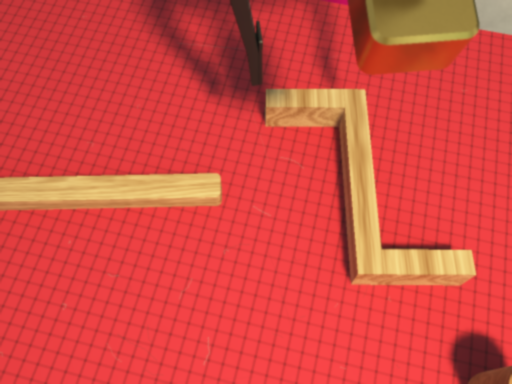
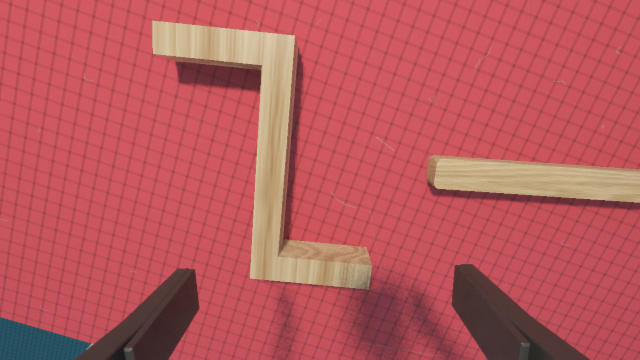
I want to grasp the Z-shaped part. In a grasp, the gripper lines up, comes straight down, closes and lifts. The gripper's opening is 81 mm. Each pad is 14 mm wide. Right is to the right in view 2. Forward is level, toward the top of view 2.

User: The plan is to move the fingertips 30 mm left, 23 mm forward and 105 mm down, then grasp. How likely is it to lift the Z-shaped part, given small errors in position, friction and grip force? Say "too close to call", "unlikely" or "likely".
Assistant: likely
